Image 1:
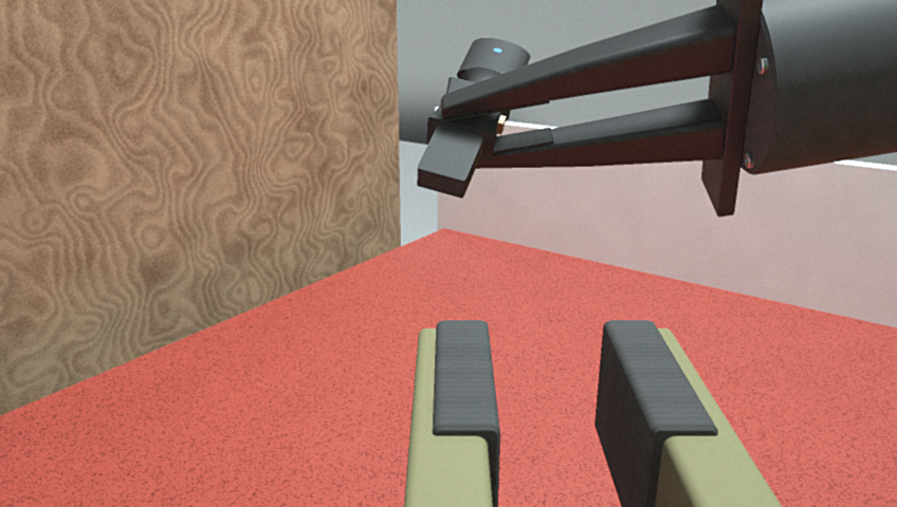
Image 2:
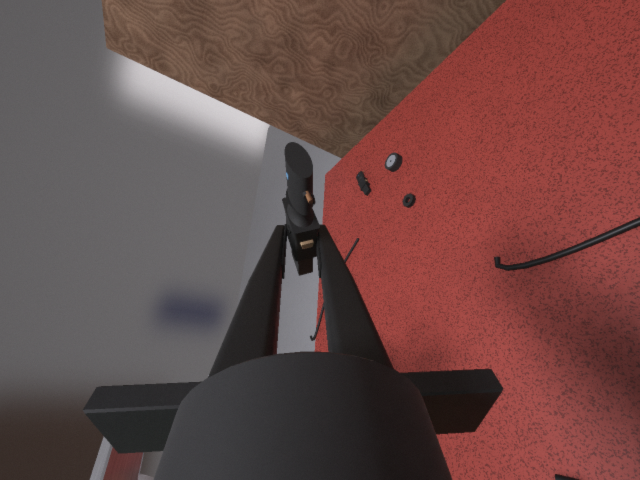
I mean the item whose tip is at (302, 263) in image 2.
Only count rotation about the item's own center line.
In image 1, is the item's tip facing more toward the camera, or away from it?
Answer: Toward
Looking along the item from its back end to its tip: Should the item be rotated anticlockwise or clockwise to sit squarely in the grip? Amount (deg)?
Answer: 15° clockwise
